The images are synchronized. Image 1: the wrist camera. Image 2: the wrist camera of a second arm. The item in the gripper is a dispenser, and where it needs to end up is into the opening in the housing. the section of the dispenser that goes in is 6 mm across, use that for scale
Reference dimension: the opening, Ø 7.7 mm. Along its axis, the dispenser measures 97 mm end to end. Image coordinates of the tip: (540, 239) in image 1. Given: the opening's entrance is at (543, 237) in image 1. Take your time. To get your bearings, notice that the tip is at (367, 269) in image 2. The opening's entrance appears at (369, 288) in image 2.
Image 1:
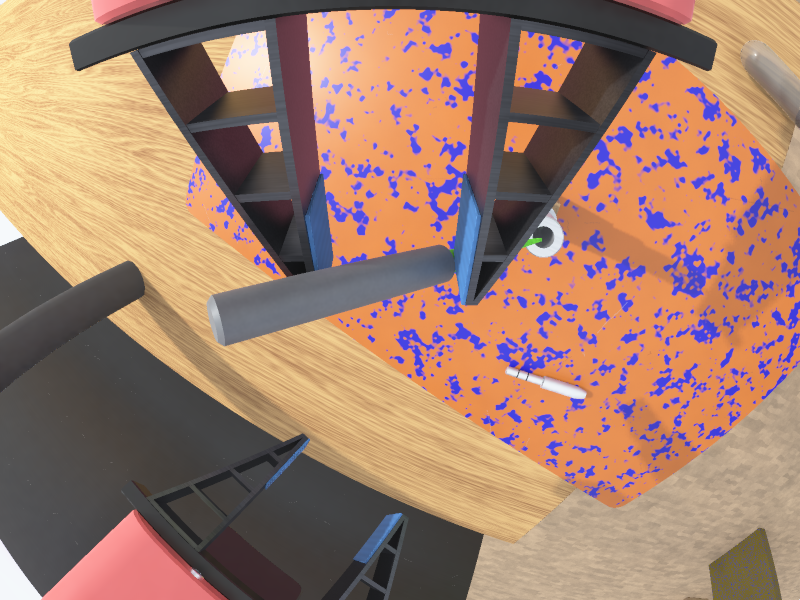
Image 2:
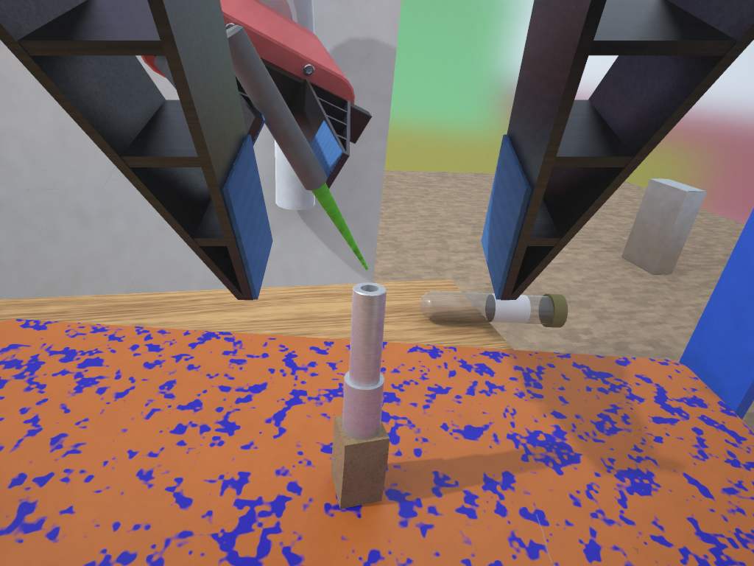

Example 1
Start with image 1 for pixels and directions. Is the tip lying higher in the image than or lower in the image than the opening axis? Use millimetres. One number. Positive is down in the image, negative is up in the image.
-0.5

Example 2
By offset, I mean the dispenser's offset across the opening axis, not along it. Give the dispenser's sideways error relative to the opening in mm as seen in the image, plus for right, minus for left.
-1.6 mm

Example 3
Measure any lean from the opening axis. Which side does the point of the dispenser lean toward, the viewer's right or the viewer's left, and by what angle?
The viewer's right, 34°
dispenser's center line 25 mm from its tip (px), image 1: (492, 251)
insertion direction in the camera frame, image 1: [0.32, -0.30, 0.90]
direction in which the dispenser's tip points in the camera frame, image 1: [0.80, -0.22, 0.56]
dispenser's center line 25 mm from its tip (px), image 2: (340, 223)
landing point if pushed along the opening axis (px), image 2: (365, 288)
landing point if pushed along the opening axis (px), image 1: (539, 235)

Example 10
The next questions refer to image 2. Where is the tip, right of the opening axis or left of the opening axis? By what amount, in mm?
1.6 mm left

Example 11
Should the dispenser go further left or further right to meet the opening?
right
